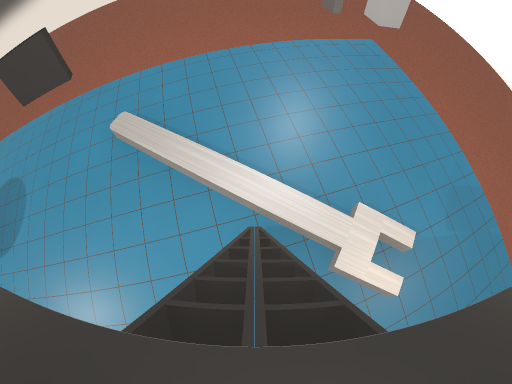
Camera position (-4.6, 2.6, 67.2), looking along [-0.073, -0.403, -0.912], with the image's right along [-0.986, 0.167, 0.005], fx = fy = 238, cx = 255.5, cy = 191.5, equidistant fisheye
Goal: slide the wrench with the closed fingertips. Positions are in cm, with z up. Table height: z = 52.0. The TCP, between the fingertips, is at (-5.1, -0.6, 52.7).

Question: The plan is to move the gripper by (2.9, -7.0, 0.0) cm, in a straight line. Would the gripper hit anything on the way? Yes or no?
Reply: Yes

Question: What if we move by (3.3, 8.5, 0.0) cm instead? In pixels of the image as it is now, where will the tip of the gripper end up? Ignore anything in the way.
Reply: (223, 380)
